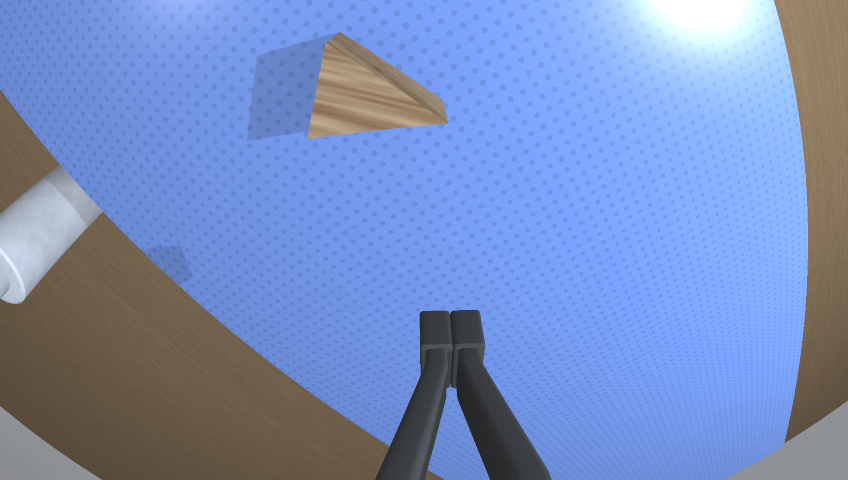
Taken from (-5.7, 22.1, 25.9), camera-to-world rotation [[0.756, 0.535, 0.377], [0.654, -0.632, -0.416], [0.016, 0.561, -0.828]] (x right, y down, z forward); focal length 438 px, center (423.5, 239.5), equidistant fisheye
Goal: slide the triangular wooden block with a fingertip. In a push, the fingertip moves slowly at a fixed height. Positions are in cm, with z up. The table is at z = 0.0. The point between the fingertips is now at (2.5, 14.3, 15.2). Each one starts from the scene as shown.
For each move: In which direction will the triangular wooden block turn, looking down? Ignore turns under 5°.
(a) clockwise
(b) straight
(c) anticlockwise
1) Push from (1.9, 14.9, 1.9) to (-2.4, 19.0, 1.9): c
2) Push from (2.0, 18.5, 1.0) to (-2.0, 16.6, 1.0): b
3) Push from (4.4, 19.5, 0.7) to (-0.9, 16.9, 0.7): b
